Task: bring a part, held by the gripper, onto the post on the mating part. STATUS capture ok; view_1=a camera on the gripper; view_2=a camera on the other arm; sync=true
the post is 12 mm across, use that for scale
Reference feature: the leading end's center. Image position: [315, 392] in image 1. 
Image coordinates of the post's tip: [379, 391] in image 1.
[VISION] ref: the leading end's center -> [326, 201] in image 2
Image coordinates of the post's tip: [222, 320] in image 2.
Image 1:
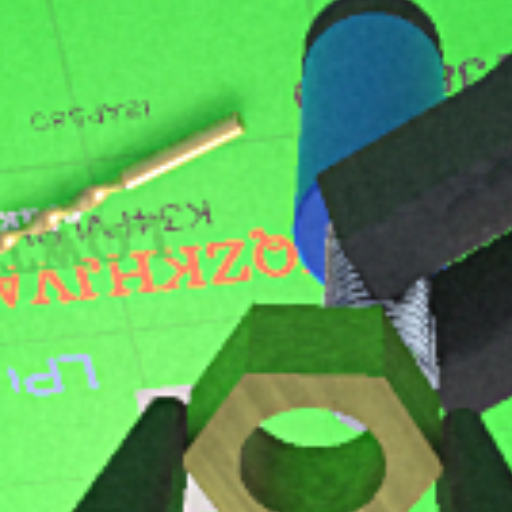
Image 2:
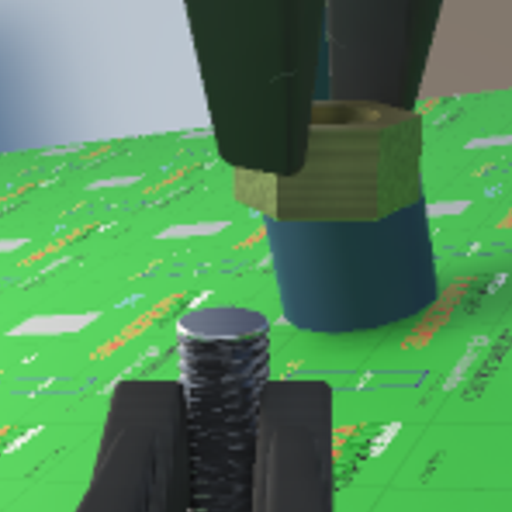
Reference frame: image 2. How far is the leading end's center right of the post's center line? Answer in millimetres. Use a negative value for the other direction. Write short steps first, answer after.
Leading end at [326, 201], post at [222, 320]
Gap along the axis ≈ 15.1 mm
Pushed straight on, it lands at [326, 321]
Its miss has a component of 103.5 px right
Scale that way ≈ 8.04 px/mm
Offset = 103.5 / 8.04 = 12.9 mm
Answer: +12.9
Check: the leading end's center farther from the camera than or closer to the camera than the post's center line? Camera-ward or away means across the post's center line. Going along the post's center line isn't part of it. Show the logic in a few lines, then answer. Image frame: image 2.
Image 2: leading end at [326, 201], post at [222, 320]
Image 1: leading end at [315, 392], post at [379, 391]
Let g be the gap along the axis, d the offset away from image 2's camera, and s the offset to the right in image 2
s ≈ 12.9 mm
In image 2 it looks 13.9 mm out along the axis: 0.94 g + 0.33 d - 0.02 s = 13.9
In image 1 it looks -5.7 mm across the axis (right is positive): -0.87 d - 0.49 s = -5.7
Solving: g = 15.3 mm, d = -0.7 mm
Answer: Closer
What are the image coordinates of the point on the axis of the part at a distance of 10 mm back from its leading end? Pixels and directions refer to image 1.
[312, 465]
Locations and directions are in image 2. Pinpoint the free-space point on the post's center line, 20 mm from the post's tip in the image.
[217, 160]
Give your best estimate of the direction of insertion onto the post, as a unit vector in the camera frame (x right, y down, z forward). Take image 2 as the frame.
[0.00, 0.92, 0.40]
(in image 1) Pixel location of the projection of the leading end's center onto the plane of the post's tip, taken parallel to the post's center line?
[318, 297]
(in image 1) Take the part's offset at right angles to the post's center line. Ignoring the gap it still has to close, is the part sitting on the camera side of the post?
Yes
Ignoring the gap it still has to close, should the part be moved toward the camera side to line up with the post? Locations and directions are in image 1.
No
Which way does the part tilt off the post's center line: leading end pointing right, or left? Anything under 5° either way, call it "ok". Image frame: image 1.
ok
